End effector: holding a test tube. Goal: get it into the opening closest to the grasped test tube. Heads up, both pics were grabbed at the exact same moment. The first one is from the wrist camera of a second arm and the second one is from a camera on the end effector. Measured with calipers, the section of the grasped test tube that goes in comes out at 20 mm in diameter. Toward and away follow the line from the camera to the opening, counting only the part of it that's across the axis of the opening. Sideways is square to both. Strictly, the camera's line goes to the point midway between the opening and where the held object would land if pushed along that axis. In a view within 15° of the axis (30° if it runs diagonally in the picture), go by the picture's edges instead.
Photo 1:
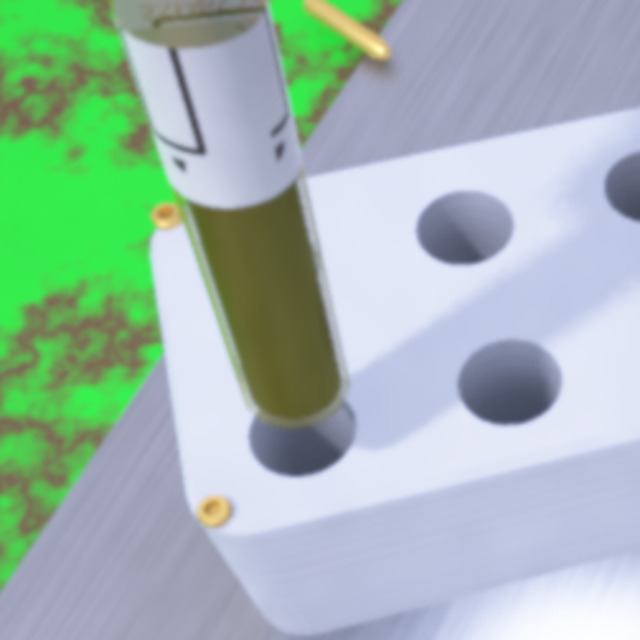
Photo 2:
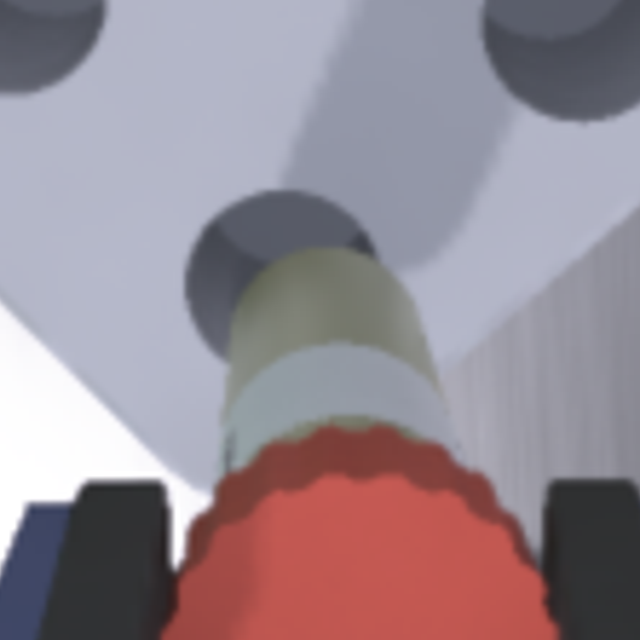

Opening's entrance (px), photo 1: [302, 431]
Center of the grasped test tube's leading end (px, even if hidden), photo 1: [297, 389]
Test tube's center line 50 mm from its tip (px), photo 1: [239, 180]
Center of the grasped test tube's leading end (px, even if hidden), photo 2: [326, 341]
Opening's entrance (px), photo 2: [284, 287]
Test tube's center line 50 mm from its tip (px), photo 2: [338, 452]
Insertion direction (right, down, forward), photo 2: [-0.01, -0.37, 0.93]
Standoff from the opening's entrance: 18.3 mm
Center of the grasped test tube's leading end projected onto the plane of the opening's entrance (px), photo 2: [327, 292]
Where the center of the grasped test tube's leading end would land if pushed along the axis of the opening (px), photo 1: [320, 442]

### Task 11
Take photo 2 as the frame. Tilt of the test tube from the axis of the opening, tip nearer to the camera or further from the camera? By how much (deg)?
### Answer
Further, 6 deg

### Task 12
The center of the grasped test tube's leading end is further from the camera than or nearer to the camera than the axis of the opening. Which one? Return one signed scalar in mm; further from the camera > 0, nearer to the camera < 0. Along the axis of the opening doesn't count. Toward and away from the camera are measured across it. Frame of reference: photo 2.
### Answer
0.4

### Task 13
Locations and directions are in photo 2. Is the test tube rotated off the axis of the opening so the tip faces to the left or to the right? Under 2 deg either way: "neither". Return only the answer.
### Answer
neither
